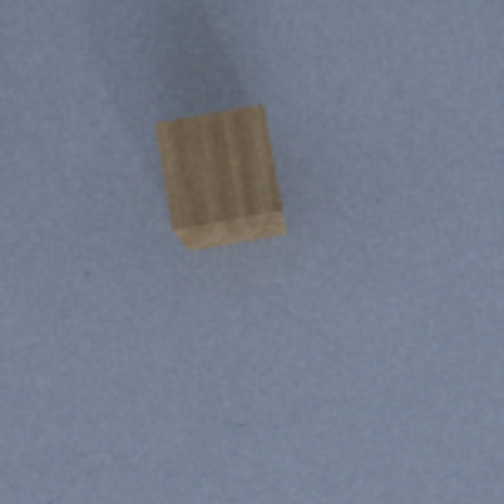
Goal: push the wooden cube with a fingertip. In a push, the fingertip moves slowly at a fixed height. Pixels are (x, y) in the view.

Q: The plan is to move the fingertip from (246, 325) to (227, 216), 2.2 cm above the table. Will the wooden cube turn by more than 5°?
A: No.
